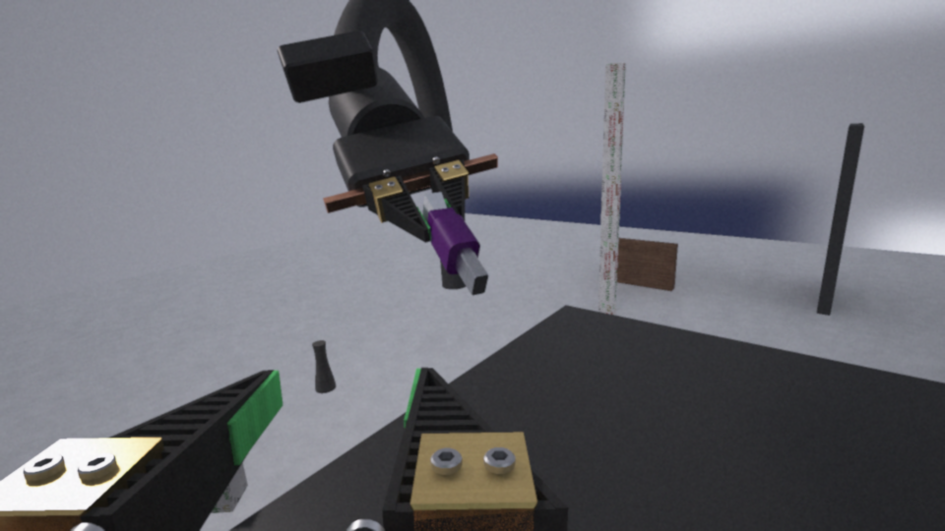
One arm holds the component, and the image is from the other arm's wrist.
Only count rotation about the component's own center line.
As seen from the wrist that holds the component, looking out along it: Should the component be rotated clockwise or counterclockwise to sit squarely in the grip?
Clockwise
